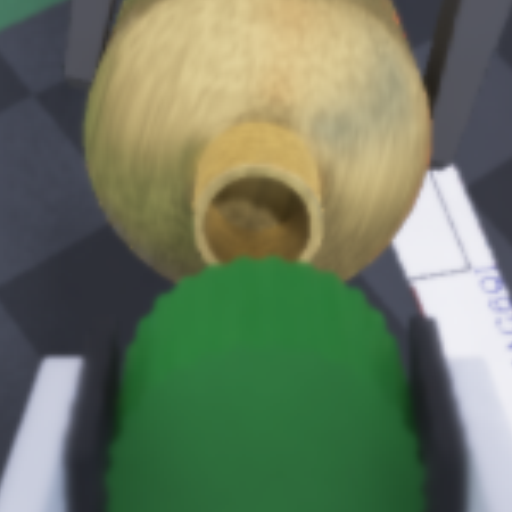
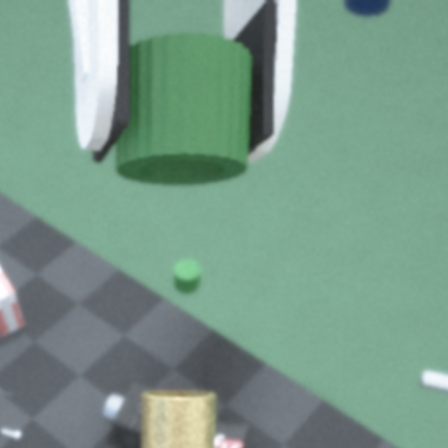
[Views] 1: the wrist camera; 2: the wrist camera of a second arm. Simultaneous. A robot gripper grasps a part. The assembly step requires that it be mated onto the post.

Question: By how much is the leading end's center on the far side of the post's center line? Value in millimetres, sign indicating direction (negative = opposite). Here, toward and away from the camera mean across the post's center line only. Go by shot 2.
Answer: -0.1
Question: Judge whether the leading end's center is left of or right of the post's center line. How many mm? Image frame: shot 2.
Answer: Left, 0.3 mm
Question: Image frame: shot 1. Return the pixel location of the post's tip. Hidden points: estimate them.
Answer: [257, 226]
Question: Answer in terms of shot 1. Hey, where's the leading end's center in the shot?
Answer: [263, 388]
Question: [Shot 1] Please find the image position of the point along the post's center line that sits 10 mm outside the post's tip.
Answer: [257, 272]
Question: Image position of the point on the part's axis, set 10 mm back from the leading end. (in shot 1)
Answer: [264, 465]
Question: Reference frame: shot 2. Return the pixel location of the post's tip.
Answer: [178, 393]
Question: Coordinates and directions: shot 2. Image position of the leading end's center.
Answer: [181, 171]
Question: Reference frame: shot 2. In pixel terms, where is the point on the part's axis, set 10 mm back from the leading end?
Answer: [182, 89]
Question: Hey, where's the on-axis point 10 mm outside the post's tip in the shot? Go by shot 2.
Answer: [180, 321]
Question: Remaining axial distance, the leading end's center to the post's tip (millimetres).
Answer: 29.6 mm
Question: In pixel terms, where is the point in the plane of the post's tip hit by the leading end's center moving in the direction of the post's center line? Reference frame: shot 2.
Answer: [176, 393]
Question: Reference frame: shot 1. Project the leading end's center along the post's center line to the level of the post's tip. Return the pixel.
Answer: [261, 226]
